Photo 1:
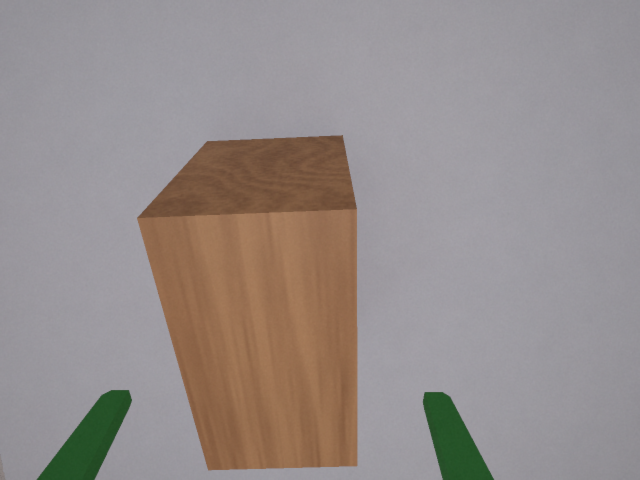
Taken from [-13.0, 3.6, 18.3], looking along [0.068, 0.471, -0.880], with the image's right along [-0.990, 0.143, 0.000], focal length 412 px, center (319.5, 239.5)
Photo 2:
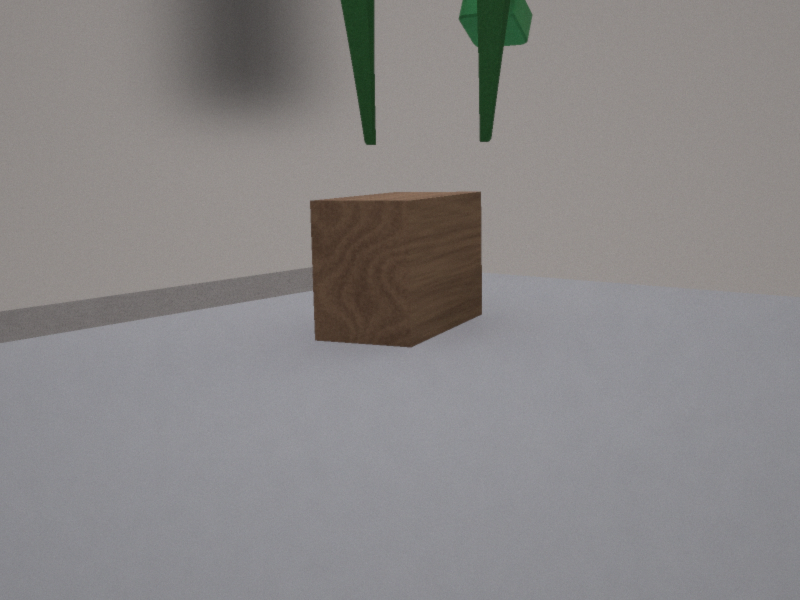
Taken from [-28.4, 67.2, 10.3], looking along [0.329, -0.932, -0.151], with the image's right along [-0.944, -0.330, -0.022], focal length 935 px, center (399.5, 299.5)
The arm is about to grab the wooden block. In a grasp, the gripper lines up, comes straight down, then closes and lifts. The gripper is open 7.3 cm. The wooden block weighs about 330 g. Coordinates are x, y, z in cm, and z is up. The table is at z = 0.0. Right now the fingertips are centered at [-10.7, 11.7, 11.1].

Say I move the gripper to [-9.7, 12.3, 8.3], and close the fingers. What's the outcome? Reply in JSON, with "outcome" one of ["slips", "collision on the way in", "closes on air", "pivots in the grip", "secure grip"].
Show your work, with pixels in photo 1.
Open fingertips: [141, 341] and [371, 342]
Their height above the table: 8.3 cm
Way in: clear.
Between the pads: nothing. They close 0.3 cm short of it.
Answer: {"outcome": "closes on air"}

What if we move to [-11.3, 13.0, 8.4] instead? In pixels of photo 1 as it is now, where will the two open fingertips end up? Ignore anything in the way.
[196, 353] and [422, 354]

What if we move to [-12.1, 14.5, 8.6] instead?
[232, 389] and [451, 390]

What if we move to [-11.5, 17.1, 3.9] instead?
[251, 348] and [409, 349]

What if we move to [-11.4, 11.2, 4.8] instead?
[209, 249] and [403, 250]
